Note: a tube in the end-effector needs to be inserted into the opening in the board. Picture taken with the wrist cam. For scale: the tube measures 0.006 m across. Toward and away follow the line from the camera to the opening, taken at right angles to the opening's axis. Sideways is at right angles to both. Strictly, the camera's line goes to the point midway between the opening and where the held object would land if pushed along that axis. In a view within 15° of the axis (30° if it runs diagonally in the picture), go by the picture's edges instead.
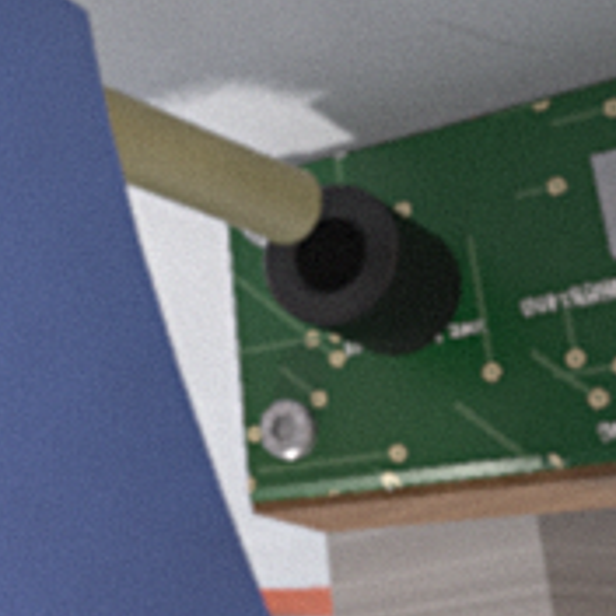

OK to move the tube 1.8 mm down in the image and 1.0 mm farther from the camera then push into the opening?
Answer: No. Swing the tube's tail end 5° up in the image and 8° closer to the camera, pivoting on its tip. Then make that move, and slide it straight in.
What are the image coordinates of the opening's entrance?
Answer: [325, 251]
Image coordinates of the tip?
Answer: [289, 205]
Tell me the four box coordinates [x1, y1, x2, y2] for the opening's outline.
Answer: [291, 215, 361, 289]
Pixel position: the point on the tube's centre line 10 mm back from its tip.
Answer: [200, 169]
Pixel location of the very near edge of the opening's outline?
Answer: [356, 268]
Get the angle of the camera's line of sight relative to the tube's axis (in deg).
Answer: 43
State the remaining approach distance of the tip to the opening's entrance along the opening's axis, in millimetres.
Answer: 9.3 mm
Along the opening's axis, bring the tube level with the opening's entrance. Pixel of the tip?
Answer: [346, 238]
